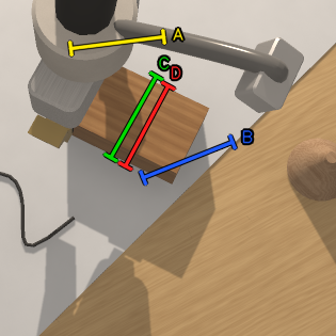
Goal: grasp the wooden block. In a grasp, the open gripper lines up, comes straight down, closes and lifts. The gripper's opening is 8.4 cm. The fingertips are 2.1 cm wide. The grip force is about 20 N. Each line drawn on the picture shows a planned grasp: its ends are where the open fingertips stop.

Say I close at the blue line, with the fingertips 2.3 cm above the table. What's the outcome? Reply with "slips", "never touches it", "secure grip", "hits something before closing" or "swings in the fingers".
slips
